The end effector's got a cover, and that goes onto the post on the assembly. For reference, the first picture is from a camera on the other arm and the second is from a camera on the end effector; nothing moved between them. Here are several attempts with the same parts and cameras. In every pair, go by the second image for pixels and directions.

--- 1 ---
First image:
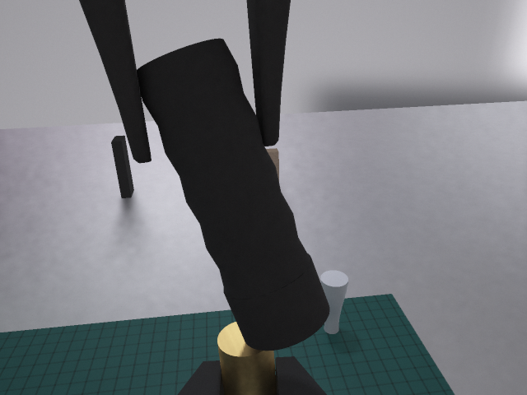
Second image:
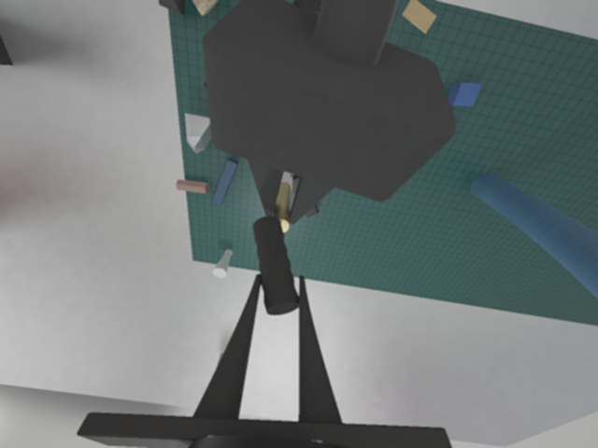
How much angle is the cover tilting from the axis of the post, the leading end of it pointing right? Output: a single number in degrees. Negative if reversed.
-16

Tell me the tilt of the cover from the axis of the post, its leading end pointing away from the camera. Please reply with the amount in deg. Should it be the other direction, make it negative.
-9

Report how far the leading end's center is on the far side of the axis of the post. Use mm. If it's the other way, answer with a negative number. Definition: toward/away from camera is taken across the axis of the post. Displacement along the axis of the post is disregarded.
-2.9

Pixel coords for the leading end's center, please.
(267, 225)

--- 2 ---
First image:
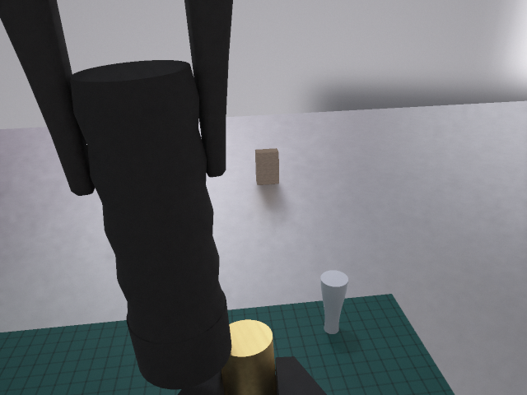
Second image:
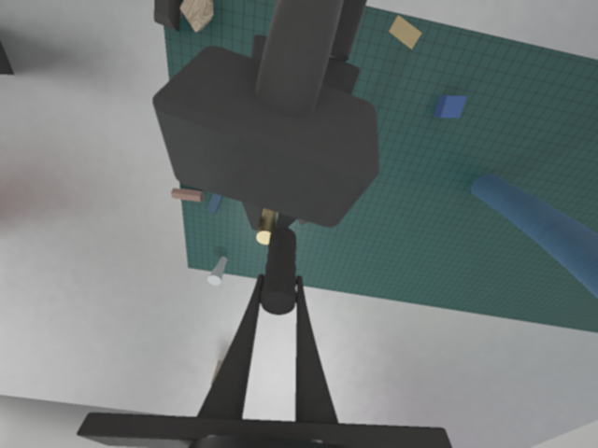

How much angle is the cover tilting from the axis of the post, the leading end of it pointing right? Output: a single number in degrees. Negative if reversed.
0

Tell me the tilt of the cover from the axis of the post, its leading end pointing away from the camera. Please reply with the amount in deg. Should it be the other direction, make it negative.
6

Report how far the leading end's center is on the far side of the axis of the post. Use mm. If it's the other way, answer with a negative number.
-3.5

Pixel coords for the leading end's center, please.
(282, 237)

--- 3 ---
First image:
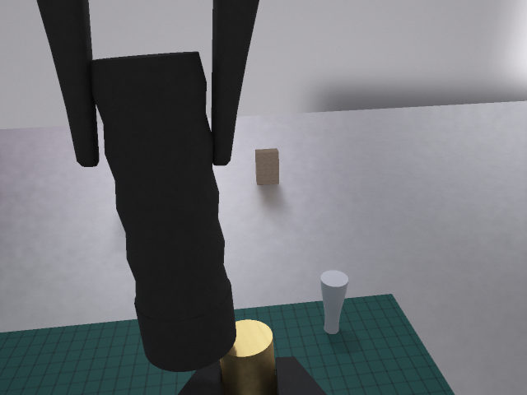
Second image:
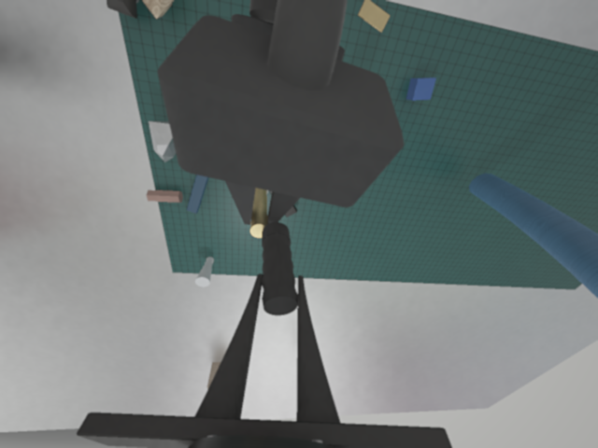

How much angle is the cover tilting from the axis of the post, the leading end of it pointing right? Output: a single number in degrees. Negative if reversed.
0

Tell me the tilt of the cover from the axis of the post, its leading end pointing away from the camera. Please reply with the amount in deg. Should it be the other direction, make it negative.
0

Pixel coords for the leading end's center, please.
(275, 232)

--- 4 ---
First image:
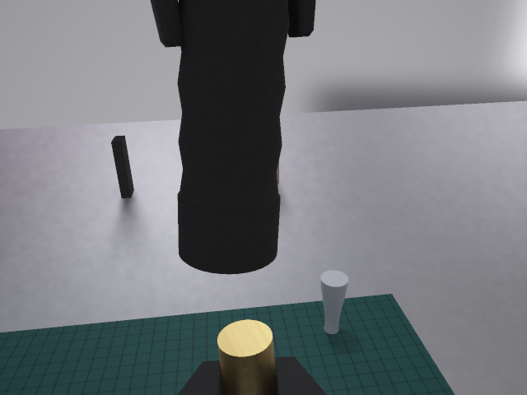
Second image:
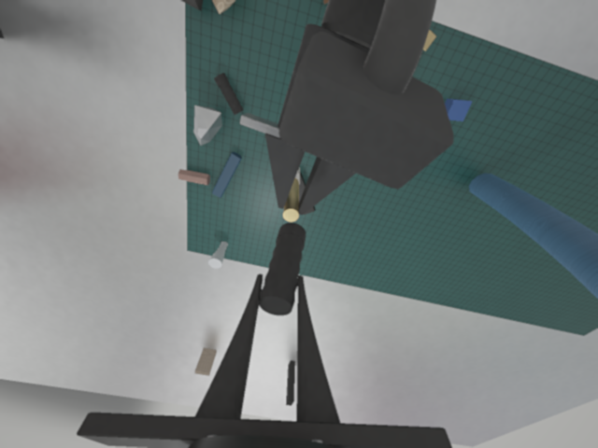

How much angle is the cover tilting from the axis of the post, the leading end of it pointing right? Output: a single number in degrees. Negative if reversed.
7

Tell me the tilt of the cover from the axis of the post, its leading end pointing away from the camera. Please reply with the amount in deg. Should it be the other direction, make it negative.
0

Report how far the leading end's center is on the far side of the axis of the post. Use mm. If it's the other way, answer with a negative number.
-1.1

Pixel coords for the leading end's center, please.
(292, 233)
